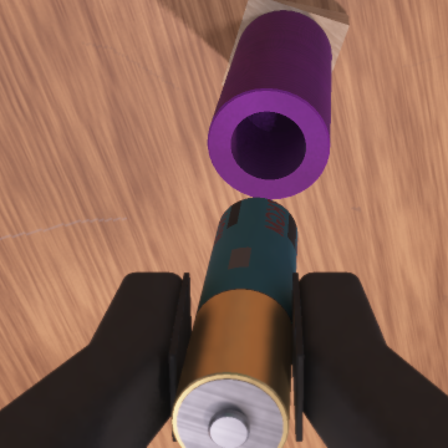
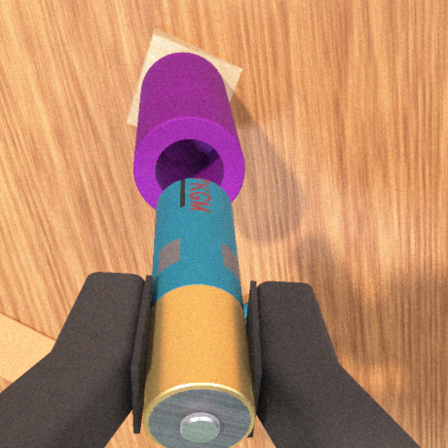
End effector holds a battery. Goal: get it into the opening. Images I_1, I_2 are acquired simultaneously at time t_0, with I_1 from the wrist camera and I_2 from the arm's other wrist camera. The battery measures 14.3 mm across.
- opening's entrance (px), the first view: [268, 146]
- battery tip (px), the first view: [257, 233]
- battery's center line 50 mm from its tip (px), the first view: [229, 425]
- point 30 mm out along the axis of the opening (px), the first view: [254, 222]
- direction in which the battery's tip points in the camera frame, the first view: [0.05, -0.29, 0.96]
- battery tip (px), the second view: [194, 210]
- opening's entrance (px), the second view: [189, 172]
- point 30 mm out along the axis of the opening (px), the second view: [195, 238]
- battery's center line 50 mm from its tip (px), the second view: [199, 423]
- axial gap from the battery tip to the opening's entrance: 26.8 mm
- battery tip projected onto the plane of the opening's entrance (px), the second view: [189, 155]
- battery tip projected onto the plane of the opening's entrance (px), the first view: [269, 163]
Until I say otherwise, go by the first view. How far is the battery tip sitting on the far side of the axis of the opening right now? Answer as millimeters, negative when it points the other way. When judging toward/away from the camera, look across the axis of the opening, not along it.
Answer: 4.0
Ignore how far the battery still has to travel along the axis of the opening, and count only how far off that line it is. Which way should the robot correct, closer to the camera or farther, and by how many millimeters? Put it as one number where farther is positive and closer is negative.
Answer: -4.0 mm
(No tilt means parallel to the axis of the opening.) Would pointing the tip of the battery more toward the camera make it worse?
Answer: No
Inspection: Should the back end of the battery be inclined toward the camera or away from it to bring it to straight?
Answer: The back end should be inclined 5° away from the camera.
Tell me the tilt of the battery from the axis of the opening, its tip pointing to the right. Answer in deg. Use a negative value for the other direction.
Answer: -1
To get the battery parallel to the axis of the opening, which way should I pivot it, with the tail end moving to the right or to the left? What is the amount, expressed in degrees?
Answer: left, 1°
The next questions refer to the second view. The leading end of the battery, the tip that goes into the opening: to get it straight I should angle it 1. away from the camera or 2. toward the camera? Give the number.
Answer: 1
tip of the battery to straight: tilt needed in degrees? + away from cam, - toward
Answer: +5°
